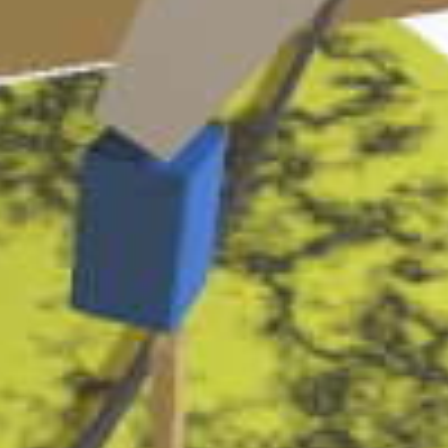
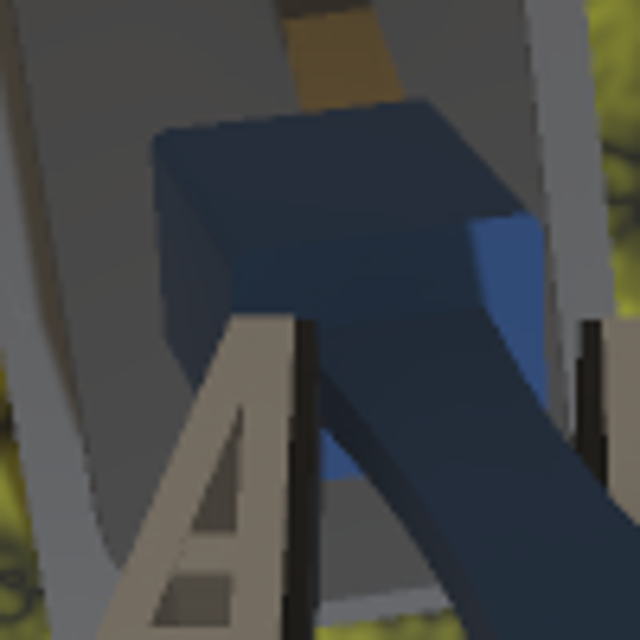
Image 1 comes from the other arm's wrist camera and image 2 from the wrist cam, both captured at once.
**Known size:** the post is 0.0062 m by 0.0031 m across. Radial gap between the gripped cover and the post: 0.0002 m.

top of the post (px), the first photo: (167, 336)
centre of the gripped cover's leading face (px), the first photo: (140, 295)
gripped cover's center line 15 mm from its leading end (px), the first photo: (153, 178)
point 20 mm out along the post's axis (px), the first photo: (167, 200)
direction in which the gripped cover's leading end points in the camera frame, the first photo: [-0.10, 0.92, 0.38]
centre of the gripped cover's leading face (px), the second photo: (298, 223)
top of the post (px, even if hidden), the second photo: (380, 196)
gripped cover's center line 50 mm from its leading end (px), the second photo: (582, 619)
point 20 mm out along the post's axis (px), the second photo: (414, 306)
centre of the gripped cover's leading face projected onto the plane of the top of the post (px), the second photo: (288, 174)
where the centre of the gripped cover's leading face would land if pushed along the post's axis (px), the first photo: (141, 359)
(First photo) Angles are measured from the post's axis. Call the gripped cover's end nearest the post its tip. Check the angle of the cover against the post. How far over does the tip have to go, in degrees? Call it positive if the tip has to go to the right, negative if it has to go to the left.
+6°
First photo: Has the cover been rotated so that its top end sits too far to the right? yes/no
yes
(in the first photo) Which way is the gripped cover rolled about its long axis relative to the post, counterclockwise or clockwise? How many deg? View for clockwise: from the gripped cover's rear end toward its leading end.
clockwise, 4°
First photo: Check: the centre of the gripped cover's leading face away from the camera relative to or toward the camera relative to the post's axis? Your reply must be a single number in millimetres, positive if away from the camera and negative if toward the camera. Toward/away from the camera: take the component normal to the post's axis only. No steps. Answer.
-4.5
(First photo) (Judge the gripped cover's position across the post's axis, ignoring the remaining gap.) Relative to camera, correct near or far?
Far
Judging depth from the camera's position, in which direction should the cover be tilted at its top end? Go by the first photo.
Toward the camera's position
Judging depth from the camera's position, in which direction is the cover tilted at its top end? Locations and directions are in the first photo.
Away from the camera's position
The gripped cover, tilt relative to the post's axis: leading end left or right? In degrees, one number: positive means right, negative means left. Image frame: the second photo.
-9
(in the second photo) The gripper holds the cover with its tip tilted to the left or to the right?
The tip is tilted to the left.
